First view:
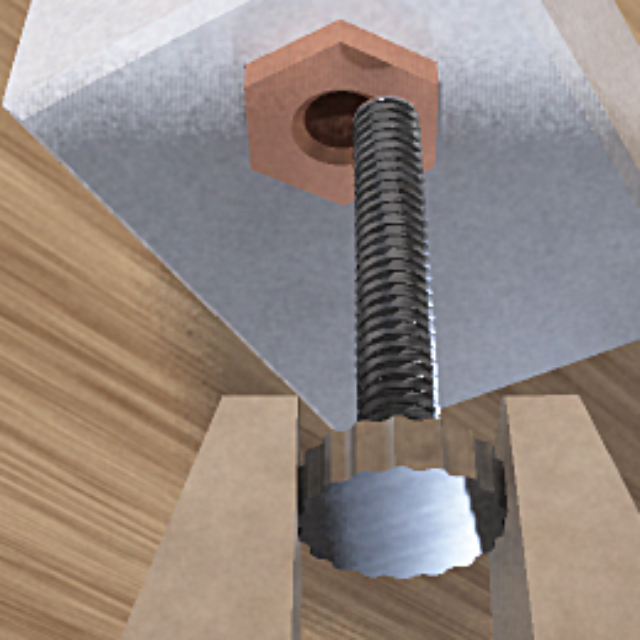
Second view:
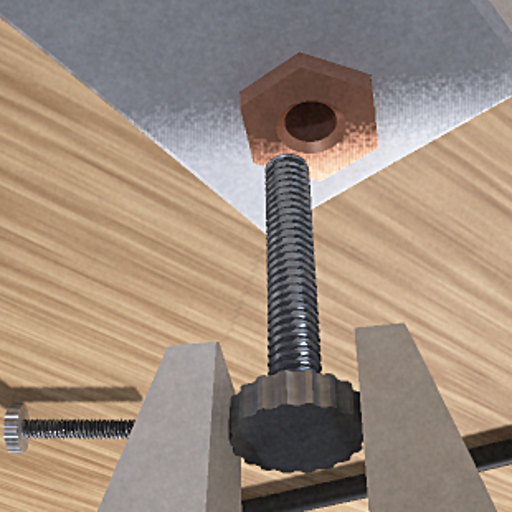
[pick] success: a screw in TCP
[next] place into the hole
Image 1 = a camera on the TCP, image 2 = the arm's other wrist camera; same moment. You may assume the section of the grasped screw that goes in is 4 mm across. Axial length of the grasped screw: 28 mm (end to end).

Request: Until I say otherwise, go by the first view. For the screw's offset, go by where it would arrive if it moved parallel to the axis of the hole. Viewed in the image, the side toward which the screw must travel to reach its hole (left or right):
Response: Left

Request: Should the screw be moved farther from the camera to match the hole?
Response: Yes

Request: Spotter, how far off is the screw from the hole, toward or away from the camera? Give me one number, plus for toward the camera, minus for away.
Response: +2.5 mm
